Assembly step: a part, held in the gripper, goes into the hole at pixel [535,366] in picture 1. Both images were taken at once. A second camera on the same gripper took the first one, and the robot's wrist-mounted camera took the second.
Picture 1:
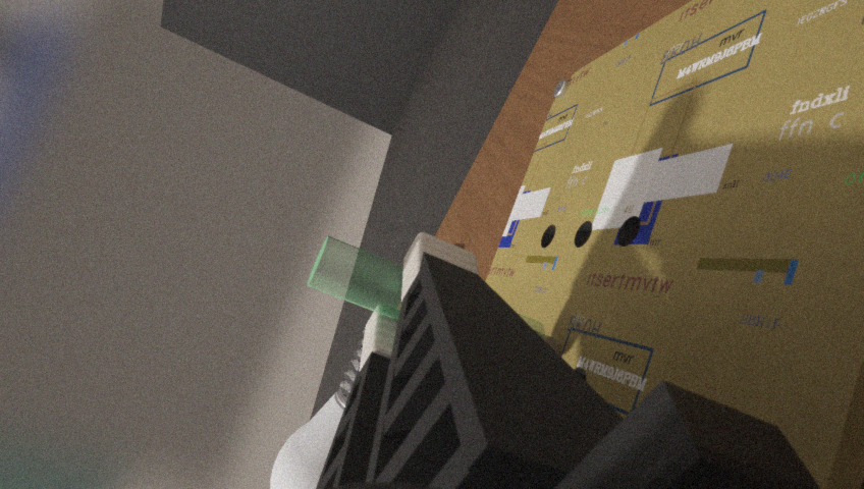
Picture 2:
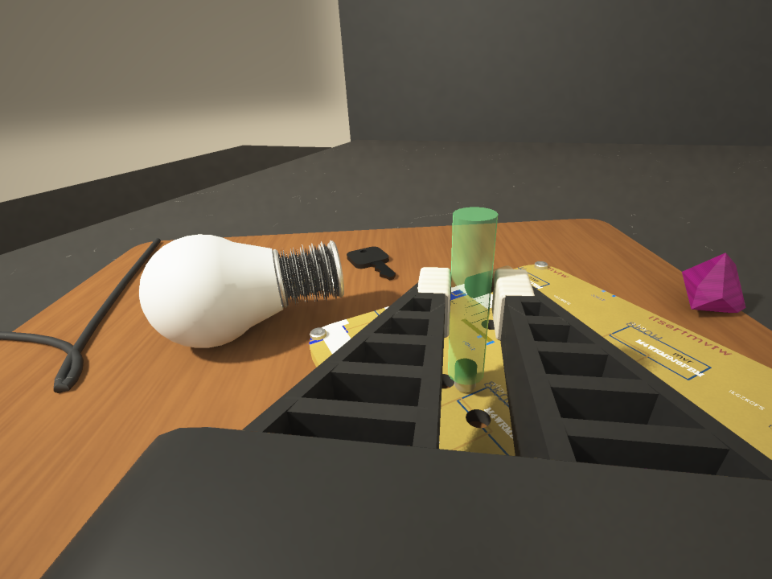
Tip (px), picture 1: [551, 352]
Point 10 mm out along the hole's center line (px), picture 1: [500, 352]
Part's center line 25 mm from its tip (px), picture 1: [456, 315]
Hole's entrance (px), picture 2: [443, 381]
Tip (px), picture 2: [464, 386]
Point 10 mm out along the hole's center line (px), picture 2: [443, 357]
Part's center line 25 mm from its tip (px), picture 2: [468, 321]
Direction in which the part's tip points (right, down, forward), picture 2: [0.05, 0.87, 0.48]
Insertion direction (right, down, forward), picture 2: [0.05, 0.87, 0.48]
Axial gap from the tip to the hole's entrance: 0.6 mm
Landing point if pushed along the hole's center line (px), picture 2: [464, 387]
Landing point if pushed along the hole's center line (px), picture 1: [553, 353]

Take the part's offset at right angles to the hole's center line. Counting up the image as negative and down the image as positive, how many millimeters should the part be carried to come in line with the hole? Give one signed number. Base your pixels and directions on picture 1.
+4.3 mm

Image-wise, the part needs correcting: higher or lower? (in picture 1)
Lower

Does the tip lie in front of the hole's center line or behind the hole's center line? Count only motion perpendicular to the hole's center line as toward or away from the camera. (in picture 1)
In front

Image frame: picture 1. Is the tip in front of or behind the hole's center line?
In front

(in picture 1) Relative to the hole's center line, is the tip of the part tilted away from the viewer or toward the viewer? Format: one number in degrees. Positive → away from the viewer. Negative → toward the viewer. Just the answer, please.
0

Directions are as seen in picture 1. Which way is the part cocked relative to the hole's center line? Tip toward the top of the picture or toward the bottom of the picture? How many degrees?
0°

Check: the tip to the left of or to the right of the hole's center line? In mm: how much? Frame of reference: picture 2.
Right, 7.0 mm

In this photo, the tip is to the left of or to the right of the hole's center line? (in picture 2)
Right

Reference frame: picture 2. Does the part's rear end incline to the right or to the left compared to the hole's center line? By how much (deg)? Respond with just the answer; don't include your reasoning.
0°
